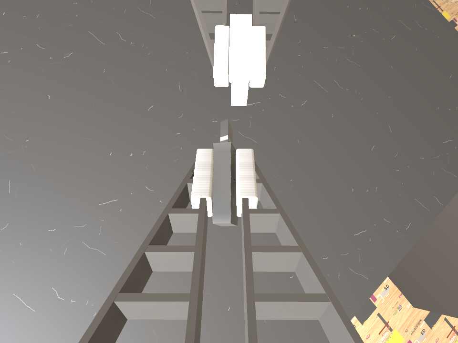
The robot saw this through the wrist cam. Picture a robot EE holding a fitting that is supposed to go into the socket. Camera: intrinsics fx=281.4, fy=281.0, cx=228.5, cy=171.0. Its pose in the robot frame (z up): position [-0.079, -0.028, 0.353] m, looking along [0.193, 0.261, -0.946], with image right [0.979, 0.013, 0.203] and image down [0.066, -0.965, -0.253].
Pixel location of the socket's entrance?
(239, 99)
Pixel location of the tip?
(226, 123)
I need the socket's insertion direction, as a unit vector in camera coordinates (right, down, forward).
[0.02, -0.98, 0.22]
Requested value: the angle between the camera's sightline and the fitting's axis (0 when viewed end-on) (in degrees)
65°
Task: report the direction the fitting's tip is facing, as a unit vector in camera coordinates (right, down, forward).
[0.00, -0.96, 0.26]
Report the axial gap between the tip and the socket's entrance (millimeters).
17.9 mm
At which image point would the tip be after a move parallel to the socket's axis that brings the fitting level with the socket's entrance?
(227, 91)
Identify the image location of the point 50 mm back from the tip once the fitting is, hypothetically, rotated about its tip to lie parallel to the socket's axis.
(223, 221)
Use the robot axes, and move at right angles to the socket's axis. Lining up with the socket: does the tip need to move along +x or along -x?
+x
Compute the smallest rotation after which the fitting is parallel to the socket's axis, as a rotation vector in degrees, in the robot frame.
[3, 0, -1]
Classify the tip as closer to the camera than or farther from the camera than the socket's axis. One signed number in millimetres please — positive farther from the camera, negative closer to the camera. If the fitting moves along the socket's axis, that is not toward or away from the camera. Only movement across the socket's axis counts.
-8.4
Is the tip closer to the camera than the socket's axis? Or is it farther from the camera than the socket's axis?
closer
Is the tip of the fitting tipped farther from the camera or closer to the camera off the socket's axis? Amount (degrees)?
farther, 3°
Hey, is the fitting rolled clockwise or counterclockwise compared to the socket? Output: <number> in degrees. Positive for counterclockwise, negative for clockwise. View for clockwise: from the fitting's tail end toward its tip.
12
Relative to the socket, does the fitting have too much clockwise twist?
No.
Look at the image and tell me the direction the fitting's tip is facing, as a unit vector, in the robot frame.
[-0.01, 1.00, -0.01]
